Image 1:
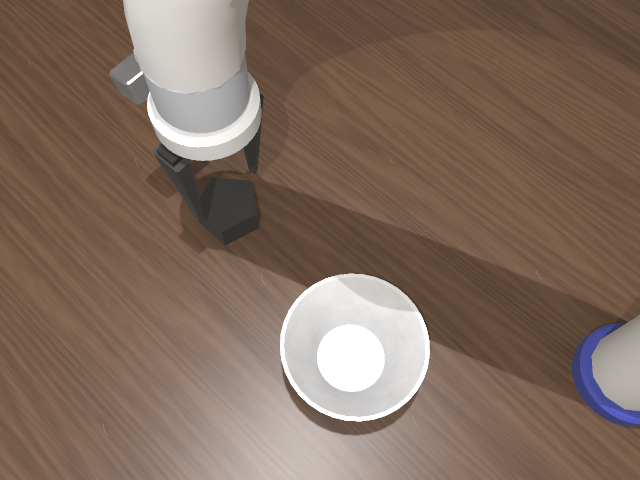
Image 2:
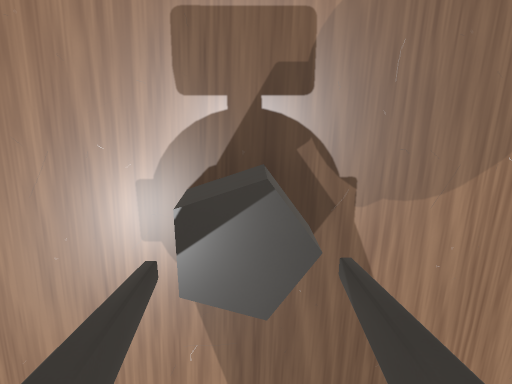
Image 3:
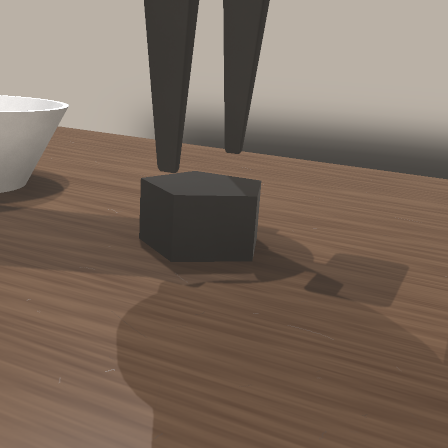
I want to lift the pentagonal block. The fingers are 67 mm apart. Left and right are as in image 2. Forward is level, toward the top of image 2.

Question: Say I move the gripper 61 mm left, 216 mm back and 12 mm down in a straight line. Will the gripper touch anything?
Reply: Yes
